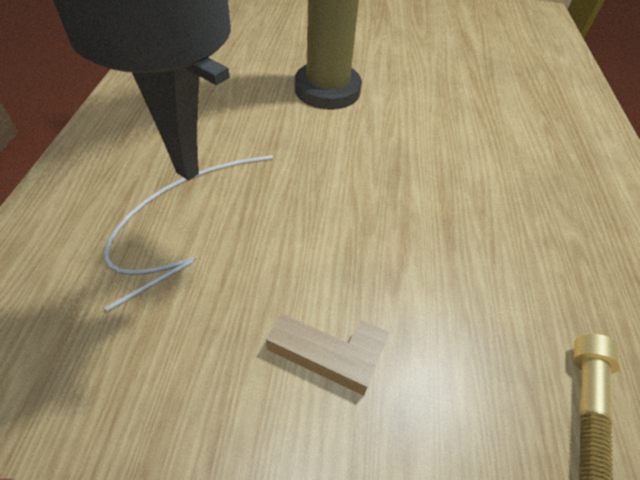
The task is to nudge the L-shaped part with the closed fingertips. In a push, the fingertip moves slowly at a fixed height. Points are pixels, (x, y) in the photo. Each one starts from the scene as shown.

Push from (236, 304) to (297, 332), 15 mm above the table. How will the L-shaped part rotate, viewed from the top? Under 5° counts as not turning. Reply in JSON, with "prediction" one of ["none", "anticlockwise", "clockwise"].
{"prediction": "none"}

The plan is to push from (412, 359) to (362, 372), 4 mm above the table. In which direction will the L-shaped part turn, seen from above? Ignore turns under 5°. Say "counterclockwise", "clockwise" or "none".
clockwise

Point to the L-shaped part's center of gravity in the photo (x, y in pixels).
(331, 351)

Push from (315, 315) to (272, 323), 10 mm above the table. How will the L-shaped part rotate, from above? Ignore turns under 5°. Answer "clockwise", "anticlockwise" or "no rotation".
anticlockwise

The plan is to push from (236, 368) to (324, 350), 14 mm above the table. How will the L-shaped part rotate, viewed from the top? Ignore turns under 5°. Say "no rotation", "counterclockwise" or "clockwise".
clockwise

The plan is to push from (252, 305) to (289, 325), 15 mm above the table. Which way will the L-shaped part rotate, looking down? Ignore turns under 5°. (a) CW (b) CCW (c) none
c

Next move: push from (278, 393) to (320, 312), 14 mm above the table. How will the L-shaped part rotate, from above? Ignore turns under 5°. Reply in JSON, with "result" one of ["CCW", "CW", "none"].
{"result": "CW"}

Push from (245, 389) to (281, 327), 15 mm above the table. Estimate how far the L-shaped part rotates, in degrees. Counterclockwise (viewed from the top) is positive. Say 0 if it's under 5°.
-20

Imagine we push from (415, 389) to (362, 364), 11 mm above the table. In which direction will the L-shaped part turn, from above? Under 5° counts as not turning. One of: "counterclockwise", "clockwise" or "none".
none

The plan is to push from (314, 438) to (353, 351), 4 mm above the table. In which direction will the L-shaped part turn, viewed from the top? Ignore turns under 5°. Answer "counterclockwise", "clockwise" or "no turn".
counterclockwise
